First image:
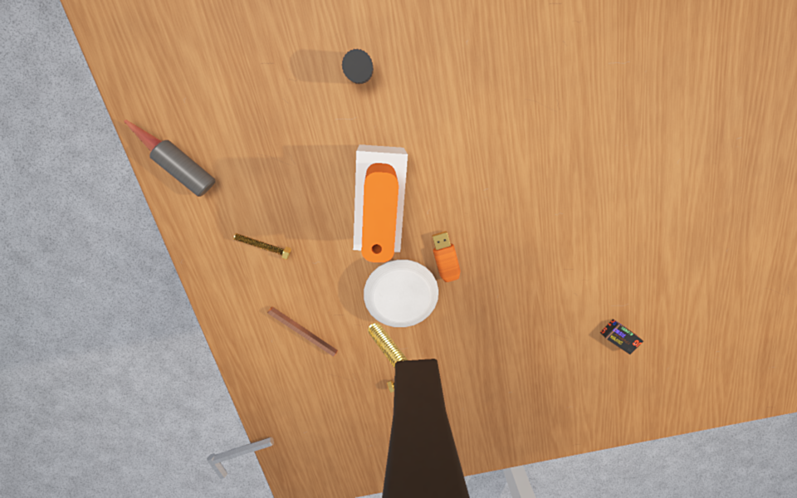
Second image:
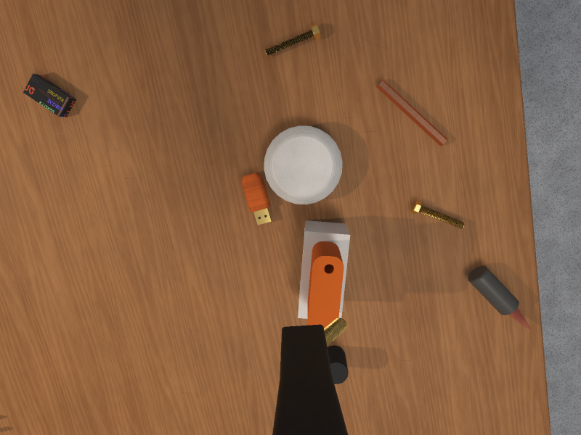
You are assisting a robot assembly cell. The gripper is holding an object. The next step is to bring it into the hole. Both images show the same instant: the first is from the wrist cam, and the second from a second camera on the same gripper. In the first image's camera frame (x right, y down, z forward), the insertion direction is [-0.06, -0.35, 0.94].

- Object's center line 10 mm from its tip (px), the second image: x=332, y=331
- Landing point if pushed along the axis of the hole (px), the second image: x=330, y=263
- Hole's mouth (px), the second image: x=329, y=269
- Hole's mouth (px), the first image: x=376, y=249
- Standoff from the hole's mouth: 85.2 mm
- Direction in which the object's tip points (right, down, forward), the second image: [0.47, -0.07, 0.88]
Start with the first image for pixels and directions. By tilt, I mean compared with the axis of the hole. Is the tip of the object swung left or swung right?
It's swung left.
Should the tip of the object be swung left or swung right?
It should be swung right.
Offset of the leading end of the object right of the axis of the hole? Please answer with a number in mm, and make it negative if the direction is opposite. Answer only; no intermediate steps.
-0.7
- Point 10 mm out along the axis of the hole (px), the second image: x=329, y=274
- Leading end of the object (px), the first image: x=374, y=328
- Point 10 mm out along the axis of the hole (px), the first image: x=376, y=255
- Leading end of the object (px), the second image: x=340, y=324
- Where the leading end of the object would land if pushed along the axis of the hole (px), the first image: x=375, y=254
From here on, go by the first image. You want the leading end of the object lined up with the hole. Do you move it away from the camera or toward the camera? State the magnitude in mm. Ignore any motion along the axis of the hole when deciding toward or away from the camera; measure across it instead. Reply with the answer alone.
3.5 mm toward
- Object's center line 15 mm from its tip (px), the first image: x=390, y=349
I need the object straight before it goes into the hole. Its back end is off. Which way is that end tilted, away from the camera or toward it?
Away from the camera.
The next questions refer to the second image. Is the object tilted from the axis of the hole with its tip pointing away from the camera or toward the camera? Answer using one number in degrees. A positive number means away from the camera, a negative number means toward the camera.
11
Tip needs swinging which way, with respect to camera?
Toward the camera.
